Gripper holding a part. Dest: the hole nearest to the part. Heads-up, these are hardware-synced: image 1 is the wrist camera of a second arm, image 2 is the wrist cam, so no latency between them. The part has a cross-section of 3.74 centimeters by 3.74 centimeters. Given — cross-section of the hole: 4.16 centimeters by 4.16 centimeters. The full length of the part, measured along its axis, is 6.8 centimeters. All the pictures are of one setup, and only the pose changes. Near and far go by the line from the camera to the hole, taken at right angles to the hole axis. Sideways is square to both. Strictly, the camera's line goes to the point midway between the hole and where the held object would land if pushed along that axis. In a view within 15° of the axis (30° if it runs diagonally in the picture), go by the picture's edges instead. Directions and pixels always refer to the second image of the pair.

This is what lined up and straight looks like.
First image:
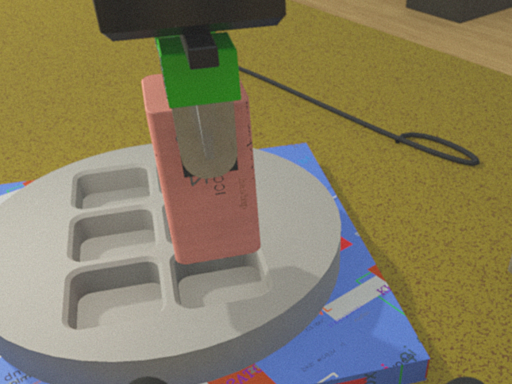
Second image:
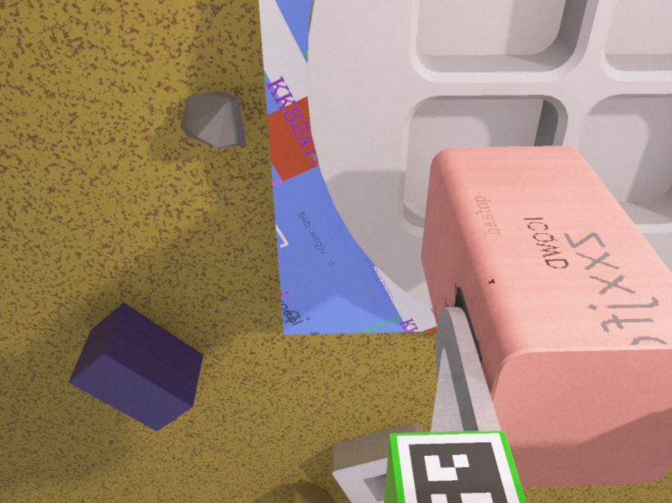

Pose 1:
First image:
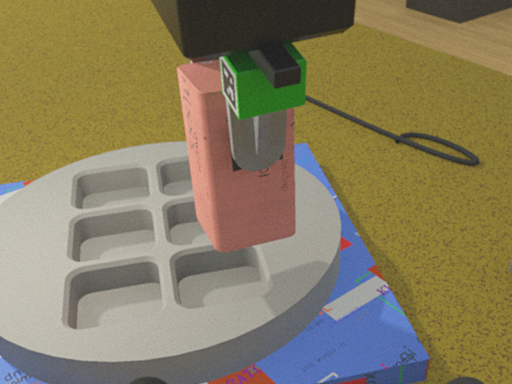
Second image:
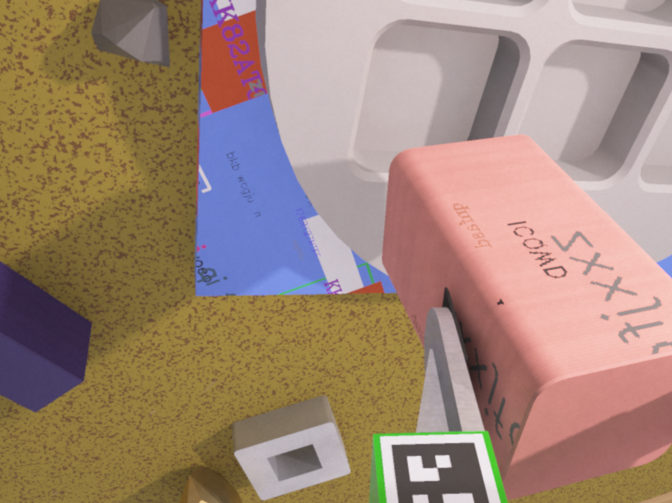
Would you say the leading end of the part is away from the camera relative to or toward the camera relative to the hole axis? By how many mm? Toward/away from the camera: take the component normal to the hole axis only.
Away, 10.0 mm

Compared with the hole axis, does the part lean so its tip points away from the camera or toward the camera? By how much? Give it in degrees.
Toward, 3°

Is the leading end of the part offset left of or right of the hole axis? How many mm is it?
Left, 10.5 mm

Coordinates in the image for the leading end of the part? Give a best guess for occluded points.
(454, 205)

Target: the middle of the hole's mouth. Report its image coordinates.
(436, 111)

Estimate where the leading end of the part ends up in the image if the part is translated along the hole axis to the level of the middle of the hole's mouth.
(423, 158)

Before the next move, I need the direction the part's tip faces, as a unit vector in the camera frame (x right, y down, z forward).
[-0.26, -0.65, 0.72]

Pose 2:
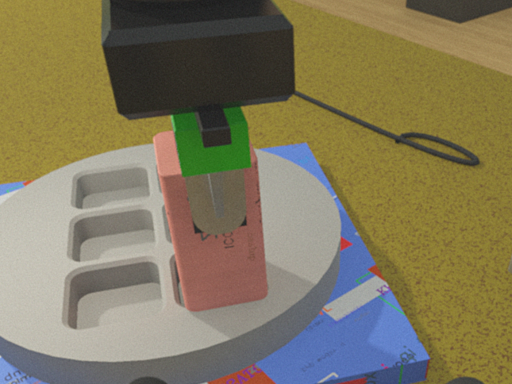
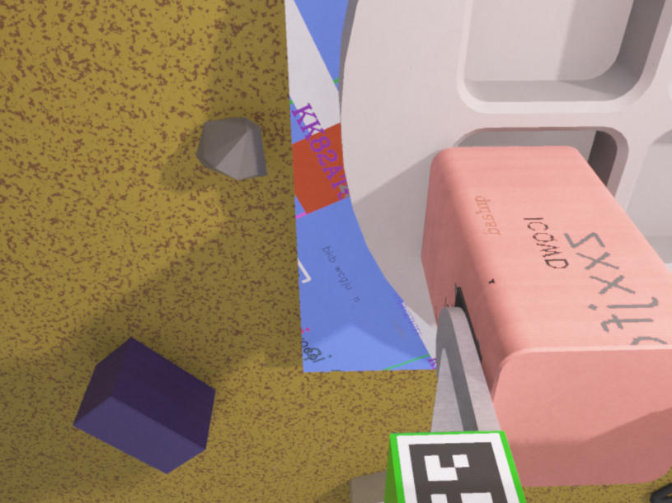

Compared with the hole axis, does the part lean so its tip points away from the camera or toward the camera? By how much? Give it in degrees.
0°

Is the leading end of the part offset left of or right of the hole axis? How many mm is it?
Left, 7.1 mm

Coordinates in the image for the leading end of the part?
(496, 211)

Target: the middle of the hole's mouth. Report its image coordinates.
(526, 208)

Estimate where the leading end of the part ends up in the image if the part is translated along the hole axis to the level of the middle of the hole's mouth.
(495, 209)

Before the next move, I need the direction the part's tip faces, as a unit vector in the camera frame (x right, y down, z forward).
[-0.04, -0.61, 0.79]
